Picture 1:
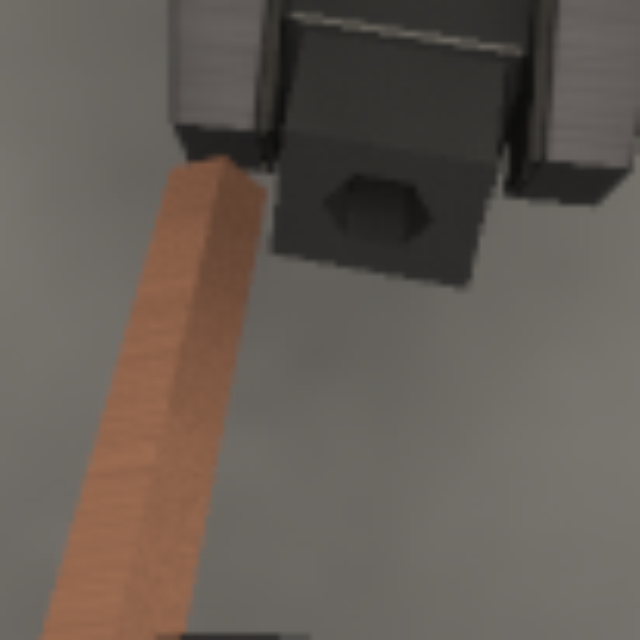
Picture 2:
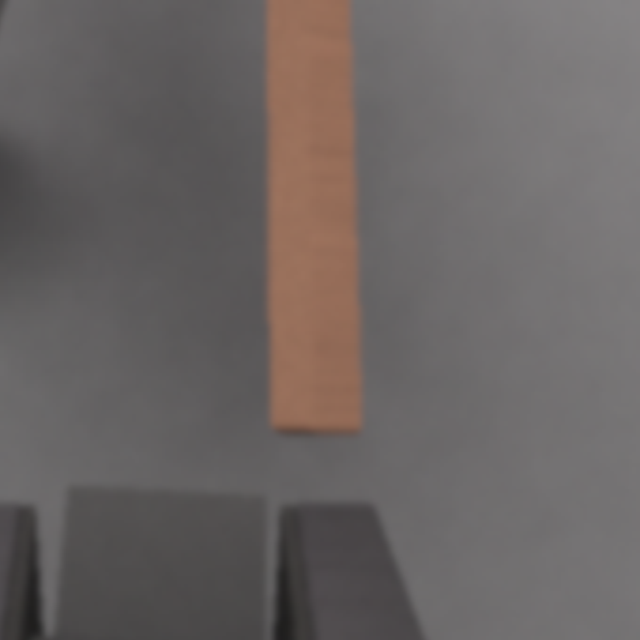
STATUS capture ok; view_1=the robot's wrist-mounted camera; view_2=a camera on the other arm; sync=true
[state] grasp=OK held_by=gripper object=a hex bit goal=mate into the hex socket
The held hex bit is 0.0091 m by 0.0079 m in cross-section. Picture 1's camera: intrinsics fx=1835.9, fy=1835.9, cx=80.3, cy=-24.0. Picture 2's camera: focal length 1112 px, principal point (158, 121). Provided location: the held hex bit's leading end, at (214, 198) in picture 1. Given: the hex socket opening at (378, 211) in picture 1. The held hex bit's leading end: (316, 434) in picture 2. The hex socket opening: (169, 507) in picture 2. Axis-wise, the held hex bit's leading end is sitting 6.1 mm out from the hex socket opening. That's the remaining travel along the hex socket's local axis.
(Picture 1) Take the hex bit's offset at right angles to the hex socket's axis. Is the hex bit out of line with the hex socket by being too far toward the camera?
Yes
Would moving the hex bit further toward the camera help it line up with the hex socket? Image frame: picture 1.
No
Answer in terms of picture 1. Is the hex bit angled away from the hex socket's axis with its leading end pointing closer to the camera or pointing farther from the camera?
farther
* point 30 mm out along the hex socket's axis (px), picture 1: (330, 522)
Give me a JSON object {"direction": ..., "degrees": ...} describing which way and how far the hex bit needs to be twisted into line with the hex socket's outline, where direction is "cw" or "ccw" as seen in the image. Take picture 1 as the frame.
{"direction": "cw", "degrees": 23.9}
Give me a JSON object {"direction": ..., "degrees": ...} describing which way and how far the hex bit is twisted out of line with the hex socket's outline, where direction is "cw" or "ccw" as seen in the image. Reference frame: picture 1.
{"direction": "ccw", "degrees": 23.9}
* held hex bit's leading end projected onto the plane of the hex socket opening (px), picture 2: (317, 504)
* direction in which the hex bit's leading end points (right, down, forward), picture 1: [0.19, -0.45, 0.87]
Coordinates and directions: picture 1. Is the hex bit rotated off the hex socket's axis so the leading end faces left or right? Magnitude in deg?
1.1° left
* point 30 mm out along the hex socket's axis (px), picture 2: (185, 209)
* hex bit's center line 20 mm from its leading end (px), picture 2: (312, 213)
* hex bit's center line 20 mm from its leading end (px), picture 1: (178, 355)
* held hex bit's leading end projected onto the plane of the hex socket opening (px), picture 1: (227, 144)
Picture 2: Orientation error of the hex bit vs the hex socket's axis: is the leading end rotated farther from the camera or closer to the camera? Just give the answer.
farther
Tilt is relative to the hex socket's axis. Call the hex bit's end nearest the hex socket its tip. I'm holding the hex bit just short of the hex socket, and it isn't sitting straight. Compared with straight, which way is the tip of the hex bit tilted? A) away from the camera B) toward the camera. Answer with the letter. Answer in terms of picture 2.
A
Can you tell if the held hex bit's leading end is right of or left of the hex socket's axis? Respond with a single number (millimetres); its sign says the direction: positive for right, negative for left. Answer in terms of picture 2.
13.1
